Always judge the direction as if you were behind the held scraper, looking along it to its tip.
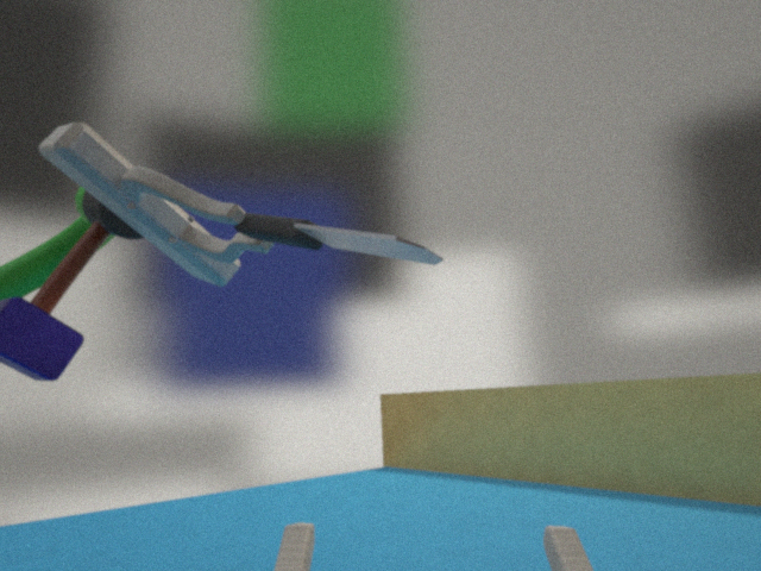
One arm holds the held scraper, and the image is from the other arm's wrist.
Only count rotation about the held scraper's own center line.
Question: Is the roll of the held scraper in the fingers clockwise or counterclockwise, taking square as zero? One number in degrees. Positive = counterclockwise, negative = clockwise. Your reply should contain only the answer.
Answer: -16.6
